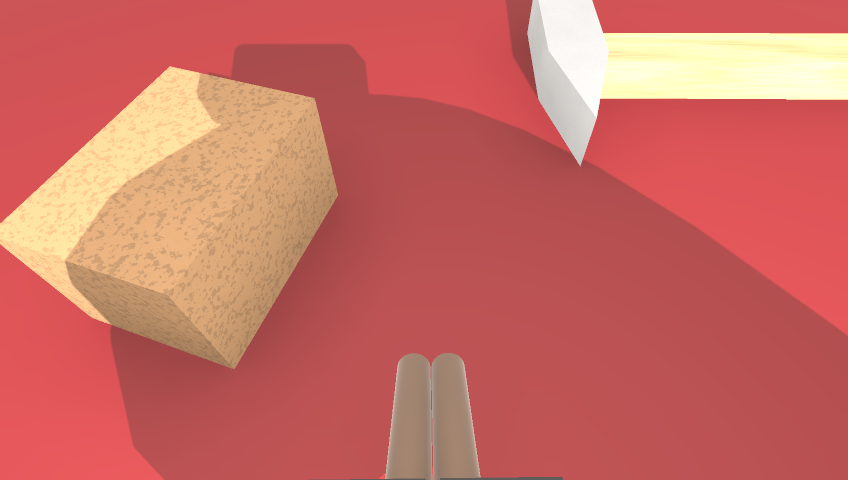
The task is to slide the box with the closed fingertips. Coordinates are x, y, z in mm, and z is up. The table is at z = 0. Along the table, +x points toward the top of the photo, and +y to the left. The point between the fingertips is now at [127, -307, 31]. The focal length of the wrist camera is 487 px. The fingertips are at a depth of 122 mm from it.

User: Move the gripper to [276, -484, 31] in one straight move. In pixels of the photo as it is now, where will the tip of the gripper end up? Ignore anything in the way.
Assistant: [842, 32]

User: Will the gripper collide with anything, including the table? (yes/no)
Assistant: no

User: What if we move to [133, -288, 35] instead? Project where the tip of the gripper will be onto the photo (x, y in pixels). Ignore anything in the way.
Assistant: [355, 346]

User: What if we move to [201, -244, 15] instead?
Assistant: [258, 196]
